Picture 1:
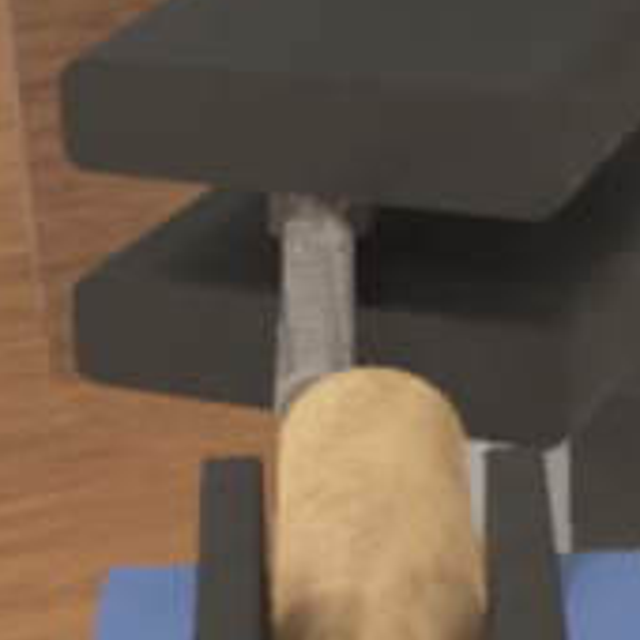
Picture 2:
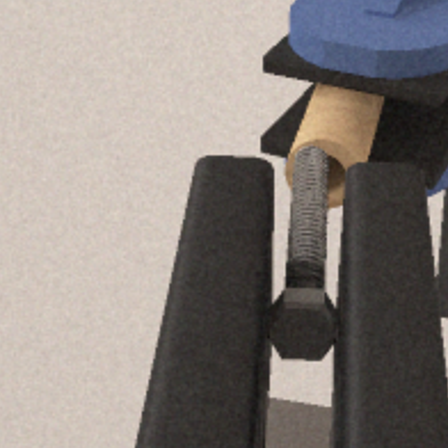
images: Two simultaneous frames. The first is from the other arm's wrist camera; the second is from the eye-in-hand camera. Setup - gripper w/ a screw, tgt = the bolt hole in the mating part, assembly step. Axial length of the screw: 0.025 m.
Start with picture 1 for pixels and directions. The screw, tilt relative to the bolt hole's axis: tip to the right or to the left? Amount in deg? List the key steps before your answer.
Tip at (314,409)
20 mm back along its center line: (318,224)
If it were straight, that would be at (314,165)
The difference has a component of 2.8 px to the right
At about 22.34 px/mm, that's 2.8 / 22.34 = 0.1 mm
Its back end leans asin(0.1 / 20) = 0° that way
Answer: 0 degrees

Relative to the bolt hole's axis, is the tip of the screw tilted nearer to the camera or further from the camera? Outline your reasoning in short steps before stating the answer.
Tip at (314,409)
20 mm back along its center line: (318,224)
If it were straight, that would be at (314,165)
The difference has a component of 56.9 px further from the camera
At about 20.31 px/mm, that's 56.9 / 20.31 = 2.8 mm
Its back end leans asin(2.8 / 20) = 8° that way, so its tip points nearer to the camera
Answer: Nearer

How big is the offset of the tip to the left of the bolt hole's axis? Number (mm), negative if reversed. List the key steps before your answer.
Tip at (314,409), bolt hole at (372,450)
Gap along the axis ≈ 1.5 mm
Pushed straight in, it lands at (314,431)
Its miss has a component of 57.6 px to the left
Scale that way ≈ 27.68 px/mm
Offset = 57.6 / 27.68 = 2.1 mm
Answer: 2.1
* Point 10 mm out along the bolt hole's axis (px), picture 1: (366,310)
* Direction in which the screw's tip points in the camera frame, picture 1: [-0.02, 0.14, -0.99]
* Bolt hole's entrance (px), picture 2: (323,174)
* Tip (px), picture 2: (311,160)
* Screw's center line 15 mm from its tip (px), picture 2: (306,254)
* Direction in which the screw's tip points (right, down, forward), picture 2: [0.01, -0.37, 0.93]
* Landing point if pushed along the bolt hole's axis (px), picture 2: (314,152)
